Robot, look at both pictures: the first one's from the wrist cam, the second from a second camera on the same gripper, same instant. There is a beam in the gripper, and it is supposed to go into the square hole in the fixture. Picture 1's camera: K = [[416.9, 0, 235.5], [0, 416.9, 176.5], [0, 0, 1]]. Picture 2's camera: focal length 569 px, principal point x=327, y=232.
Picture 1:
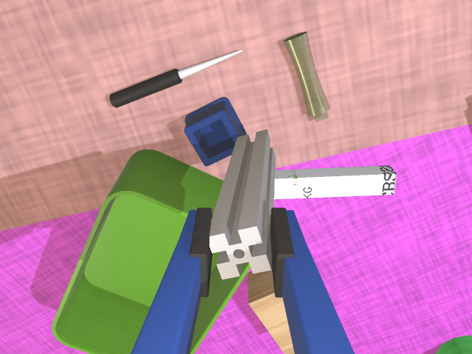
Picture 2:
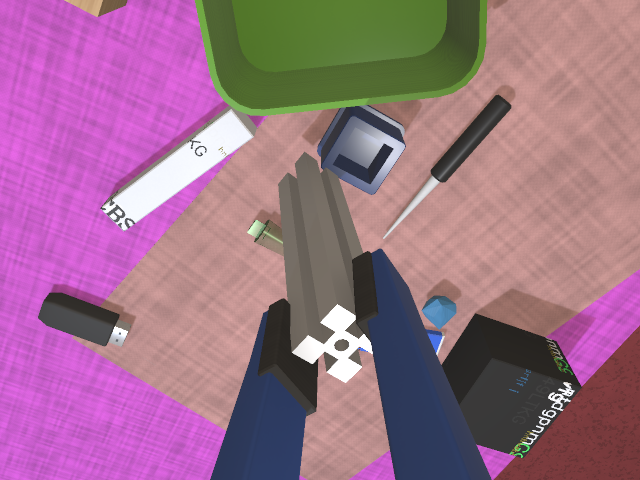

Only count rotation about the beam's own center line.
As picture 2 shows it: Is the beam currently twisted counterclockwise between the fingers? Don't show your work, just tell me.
yes

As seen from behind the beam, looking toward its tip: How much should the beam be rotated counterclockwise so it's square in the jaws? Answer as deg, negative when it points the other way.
-17

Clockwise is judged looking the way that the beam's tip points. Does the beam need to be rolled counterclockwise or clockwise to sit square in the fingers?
clockwise
